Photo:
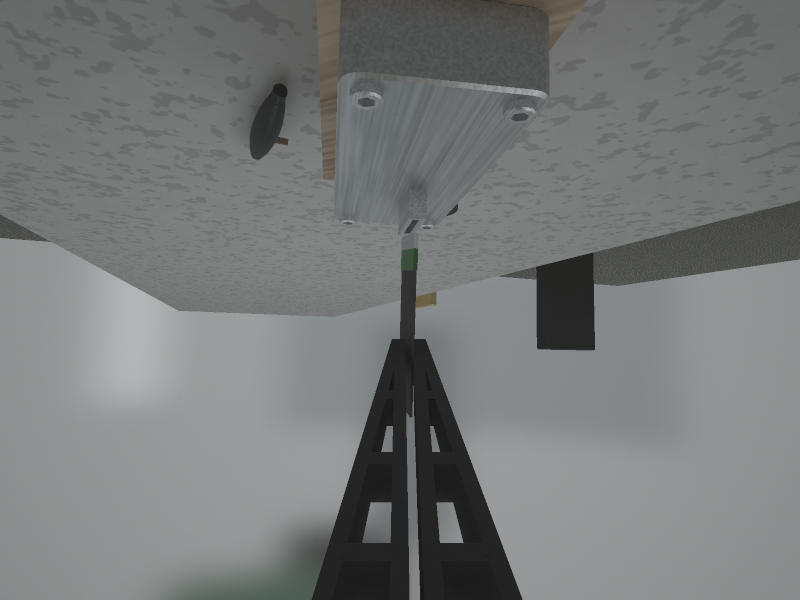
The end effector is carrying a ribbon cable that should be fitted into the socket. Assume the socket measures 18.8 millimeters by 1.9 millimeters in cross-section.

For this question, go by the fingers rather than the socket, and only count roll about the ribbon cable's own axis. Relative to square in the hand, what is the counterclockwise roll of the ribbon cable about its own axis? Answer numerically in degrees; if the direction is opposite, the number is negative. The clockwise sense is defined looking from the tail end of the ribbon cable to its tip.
-10.5

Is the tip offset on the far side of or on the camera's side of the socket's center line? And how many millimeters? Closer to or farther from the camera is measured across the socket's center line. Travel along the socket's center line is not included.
Camera's side, 19 mm

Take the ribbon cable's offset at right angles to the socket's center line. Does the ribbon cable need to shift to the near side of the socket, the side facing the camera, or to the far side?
far

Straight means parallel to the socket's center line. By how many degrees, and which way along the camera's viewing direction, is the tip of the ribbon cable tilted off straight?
9.2° toward the camera

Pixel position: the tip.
[409, 235]

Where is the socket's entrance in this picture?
[411, 227]

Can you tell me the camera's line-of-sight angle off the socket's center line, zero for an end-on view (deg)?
75.7°

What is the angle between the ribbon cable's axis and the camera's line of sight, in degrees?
85.8°

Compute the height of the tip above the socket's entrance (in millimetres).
7 mm

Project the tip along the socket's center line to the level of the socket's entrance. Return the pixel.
[410, 211]

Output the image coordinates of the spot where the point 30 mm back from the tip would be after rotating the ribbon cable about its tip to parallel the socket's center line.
[407, 340]
